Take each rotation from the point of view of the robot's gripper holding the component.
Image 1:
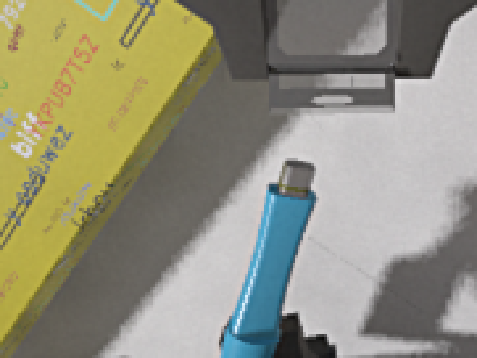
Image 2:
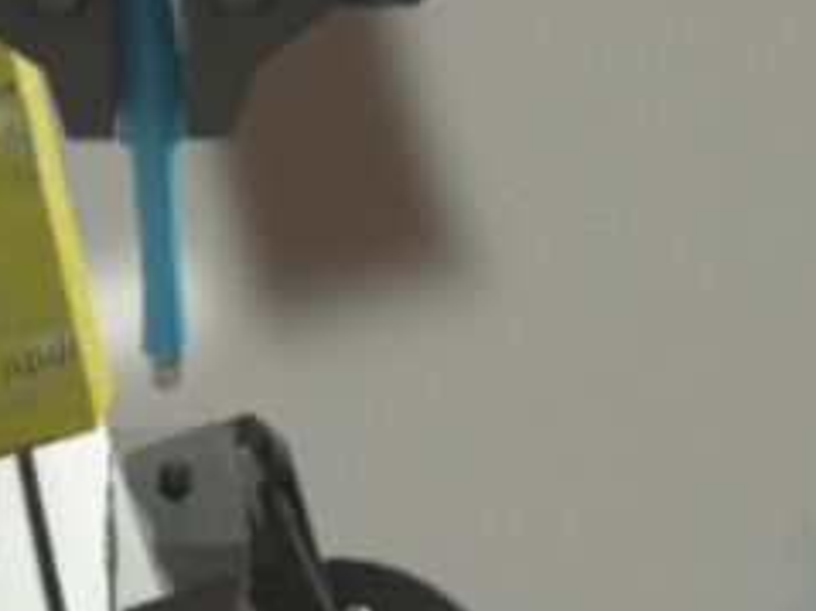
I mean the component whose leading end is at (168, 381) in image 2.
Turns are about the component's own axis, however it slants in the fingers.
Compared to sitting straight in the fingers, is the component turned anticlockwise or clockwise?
clockwise
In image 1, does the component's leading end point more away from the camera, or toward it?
toward
